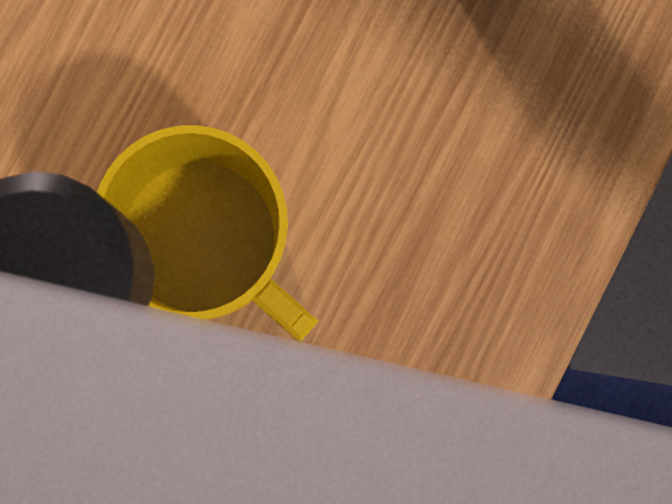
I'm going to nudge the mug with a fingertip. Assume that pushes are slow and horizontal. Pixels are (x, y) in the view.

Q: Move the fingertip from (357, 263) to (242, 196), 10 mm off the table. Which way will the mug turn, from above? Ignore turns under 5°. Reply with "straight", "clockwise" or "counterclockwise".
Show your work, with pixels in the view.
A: In the view, it goes mostly left.
The center of mass is at (205, 240). Projected to the push's height, it's at (207, 244).
The push's line passes above the center of mass.
Pushing left, above the center of mass, turns it counterclockwise.
Answer: counterclockwise
